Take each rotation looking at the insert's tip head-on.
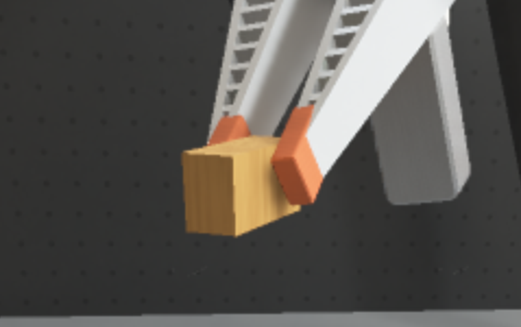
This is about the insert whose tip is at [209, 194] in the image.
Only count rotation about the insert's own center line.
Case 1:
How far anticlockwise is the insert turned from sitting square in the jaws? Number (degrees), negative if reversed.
-9

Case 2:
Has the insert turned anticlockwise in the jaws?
no
